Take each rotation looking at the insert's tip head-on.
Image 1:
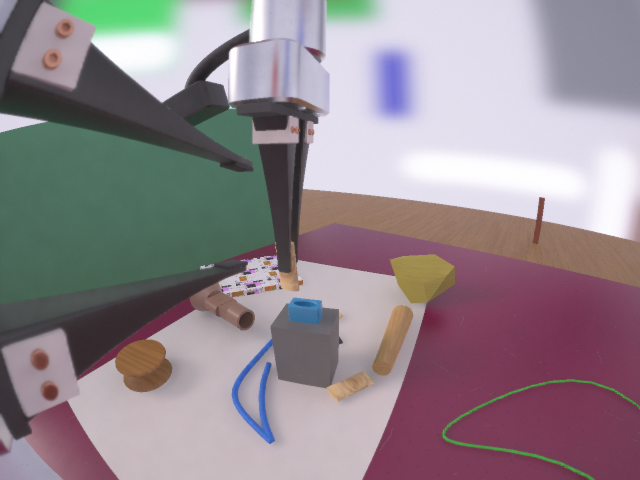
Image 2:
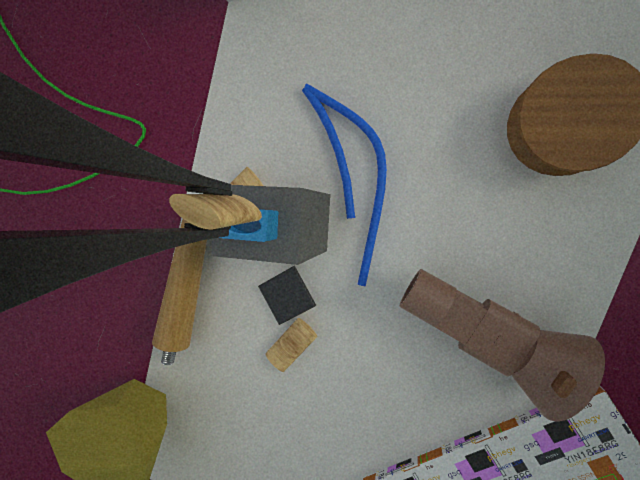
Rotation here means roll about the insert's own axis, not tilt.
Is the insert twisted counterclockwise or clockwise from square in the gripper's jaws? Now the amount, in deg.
counterclockwise, 24 degrees

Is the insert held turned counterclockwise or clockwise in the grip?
counterclockwise
